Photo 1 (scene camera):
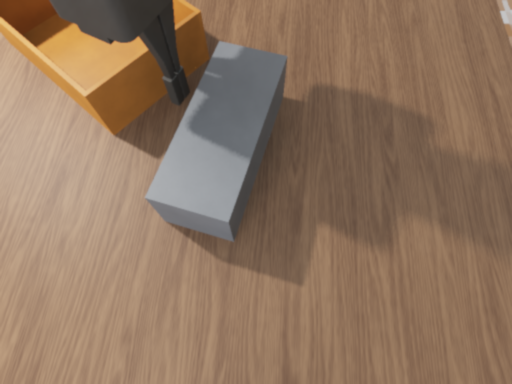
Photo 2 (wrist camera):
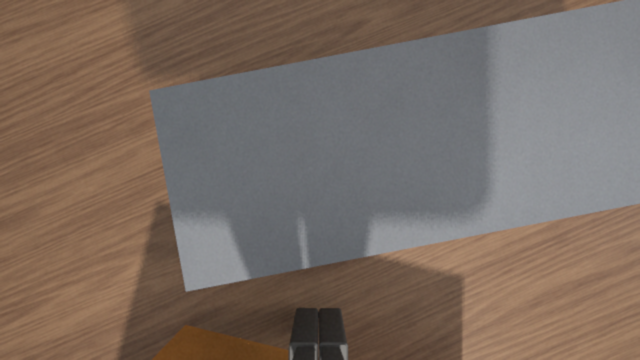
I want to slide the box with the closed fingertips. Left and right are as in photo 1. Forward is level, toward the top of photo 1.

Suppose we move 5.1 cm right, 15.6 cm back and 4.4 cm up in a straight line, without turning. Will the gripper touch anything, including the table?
Yes
